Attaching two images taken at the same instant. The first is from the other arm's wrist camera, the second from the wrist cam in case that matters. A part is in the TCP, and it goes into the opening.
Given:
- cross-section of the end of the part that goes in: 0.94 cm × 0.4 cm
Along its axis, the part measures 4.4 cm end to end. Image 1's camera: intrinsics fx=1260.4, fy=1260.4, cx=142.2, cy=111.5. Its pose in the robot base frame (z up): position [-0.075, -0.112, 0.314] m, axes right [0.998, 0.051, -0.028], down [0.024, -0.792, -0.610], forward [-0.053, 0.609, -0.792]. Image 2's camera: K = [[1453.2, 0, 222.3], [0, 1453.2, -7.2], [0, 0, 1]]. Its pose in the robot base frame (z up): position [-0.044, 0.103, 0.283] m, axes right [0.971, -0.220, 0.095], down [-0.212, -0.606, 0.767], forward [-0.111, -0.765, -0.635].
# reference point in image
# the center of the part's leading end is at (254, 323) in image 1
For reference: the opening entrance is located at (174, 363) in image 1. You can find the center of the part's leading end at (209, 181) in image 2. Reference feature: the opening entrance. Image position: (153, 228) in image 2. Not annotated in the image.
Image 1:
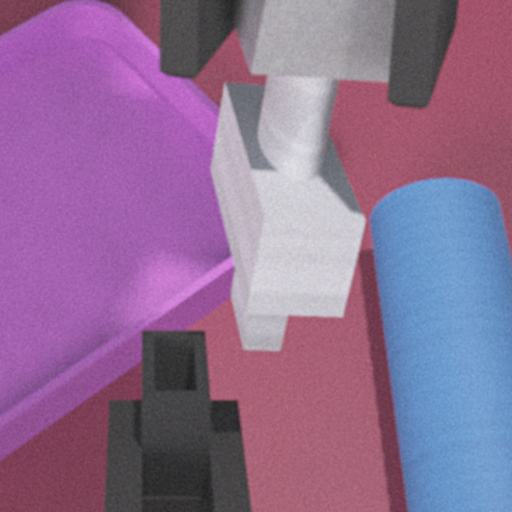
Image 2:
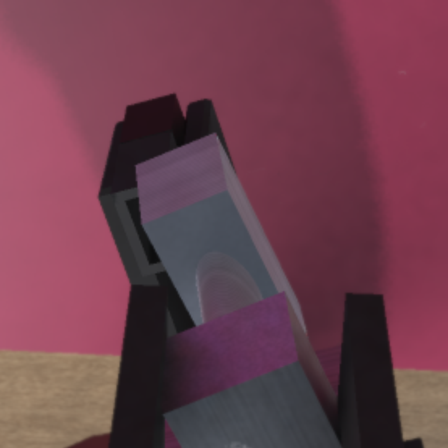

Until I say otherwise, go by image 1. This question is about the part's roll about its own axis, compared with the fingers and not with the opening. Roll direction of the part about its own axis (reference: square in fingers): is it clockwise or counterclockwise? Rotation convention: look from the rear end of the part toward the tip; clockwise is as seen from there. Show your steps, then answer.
Across its tip, its midline runs from (237, 323) to (271, 324)
Square in the fingers, that would run from (237, 318) to (271, 328)
So it's rolled about 24° counterclockwise
So: counterclockwise

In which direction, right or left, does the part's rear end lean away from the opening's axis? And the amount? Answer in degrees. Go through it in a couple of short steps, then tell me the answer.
Tip at (254, 323)
30 mm back along its center line: (301, 85)
If it were straight, that would be at (265, 72)
The difference has a component of 35.4 px right
At about 10.06 px/mm, that's 35.4 / 10.06 = 3.5 mm
Its rear end leans asin(3.5 / 30) = 7° that way, so its tip points left
So: right, 7°

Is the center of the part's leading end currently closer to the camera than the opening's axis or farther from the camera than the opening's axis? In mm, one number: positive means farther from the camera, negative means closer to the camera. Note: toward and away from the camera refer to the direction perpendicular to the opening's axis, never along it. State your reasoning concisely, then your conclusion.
Image 1: tip at (254, 323), opening at (174, 363)
Image 2: tip at (209, 181), opening at (153, 228)
Let g be the gap along the axis, d the offset away from image 1's camera, and s the offset to the right in image 1
s ≈ 8.5 mm
In image 1 it looks 4.4 mm out along the axis: 0.82 g + 0.58 d - 0.02 s = 4.4
In image 2 it looks -6.4 mm out along the axis: 0.53 g - 0.79 d - 0.29 s = -6.4
Solving: g = 1.4 mm, d = 5.9 mm
So: 5.9

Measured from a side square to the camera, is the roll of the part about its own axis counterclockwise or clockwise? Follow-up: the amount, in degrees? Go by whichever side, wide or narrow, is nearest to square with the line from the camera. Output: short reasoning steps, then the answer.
Across its tip, its midline runs from (237, 323) to (271, 324)
Square to the camera, that would run from (237, 320) to (271, 327)
So it's rolled about 16° counterclockwise
So: counterclockwise, 16°

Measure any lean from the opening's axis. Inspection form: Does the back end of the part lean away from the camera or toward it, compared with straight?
The back end leans 5° toward the camera.

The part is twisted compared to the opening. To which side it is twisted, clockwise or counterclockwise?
Counterclockwise

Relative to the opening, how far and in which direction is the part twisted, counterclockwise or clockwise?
It's twisted 5° counterclockwise.
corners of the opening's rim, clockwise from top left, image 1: (154, 337), (193, 337), (197, 390), (154, 390)
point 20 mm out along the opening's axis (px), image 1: (176, 197)
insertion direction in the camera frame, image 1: [0.00, 0.91, 0.41]
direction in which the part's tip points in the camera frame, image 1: [-0.11, 0.87, 0.48]
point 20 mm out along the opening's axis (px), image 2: (142, 325)
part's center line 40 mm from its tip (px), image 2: (252, 408)
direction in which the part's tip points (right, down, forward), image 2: [-0.11, -0.43, 0.90]
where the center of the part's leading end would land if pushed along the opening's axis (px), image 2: (209, 175)
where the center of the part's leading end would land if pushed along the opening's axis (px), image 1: (254, 334)
